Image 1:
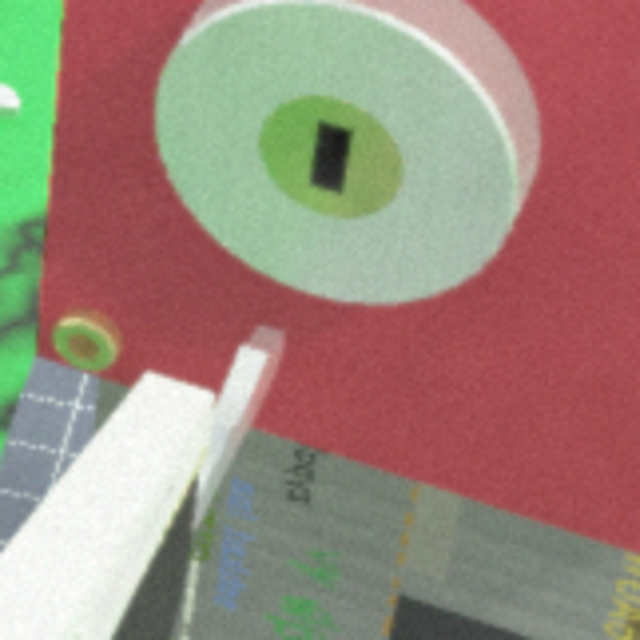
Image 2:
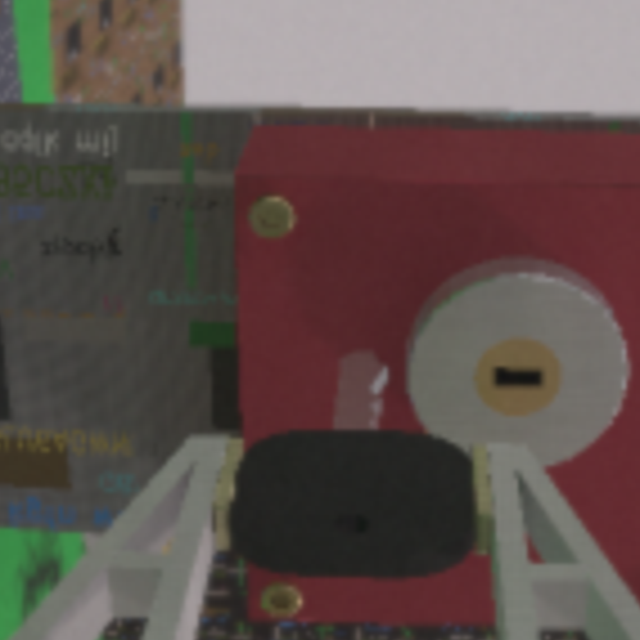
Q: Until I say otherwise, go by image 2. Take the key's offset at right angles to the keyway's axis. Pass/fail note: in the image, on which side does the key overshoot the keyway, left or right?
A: Left

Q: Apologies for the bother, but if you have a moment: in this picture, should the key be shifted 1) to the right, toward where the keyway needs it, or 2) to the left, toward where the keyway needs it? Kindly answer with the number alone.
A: 1

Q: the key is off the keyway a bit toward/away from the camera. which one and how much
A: toward, 4.2 mm

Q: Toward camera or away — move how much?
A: 4.2 mm away from the camera.

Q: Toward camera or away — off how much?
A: 4.2 mm toward the camera.
